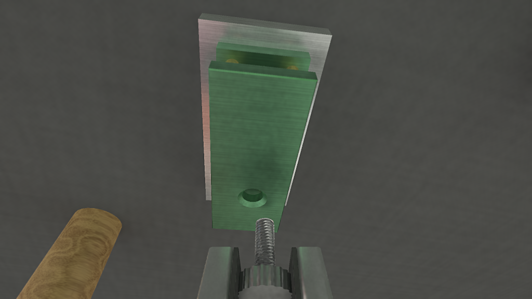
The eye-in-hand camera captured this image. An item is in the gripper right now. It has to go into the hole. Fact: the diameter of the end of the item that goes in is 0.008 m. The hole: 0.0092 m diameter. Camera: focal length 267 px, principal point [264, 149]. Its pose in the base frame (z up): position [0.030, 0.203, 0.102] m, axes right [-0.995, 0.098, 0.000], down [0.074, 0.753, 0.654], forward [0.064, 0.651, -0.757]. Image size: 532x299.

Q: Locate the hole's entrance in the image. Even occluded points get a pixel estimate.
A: [252, 198]

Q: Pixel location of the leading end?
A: [264, 222]

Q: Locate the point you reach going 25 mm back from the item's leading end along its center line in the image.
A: [264, 282]

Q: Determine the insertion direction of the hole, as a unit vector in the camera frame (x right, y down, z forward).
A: [0.00, -0.65, 0.76]

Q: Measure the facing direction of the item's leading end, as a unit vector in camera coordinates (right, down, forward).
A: [0.00, -0.65, 0.76]

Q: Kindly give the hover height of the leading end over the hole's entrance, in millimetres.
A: 6.2 mm

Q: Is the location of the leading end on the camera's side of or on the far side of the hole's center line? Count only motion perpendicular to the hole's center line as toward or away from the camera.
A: Far side

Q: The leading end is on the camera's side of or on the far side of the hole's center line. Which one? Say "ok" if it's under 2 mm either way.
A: Far side

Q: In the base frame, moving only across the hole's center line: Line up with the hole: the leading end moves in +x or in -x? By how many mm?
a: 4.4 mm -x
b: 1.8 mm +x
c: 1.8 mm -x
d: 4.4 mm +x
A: d

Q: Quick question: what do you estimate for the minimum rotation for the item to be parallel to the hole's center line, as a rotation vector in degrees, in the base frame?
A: [0, 0, 0]

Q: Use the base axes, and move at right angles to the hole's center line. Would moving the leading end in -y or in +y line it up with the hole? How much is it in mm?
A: -y, 8.9 mm

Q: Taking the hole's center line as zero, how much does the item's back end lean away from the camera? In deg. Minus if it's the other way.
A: 0

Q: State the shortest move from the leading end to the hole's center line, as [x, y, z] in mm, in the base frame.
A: [4.4, -8.9, 0.0]

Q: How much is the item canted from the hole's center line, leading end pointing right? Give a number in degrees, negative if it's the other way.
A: 0
